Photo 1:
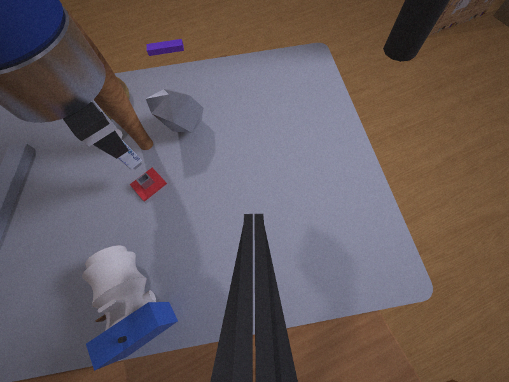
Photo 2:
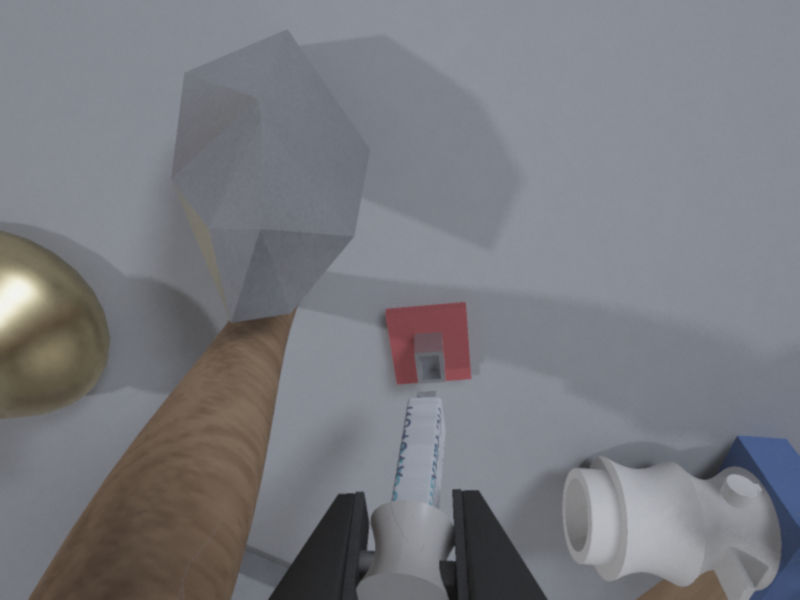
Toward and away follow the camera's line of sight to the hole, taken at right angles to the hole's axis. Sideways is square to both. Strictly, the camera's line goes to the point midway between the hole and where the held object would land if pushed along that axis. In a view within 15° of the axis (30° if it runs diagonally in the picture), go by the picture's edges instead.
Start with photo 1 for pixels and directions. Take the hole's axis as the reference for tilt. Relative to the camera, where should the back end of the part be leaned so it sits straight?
Toward the camera
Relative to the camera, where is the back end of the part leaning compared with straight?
Away from the camera
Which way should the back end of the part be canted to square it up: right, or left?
It should be canted right.
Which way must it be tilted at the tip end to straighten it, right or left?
left
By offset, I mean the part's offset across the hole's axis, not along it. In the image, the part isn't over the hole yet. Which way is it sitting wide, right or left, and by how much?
Right, 4.9 mm
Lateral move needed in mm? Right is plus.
-4.9 mm
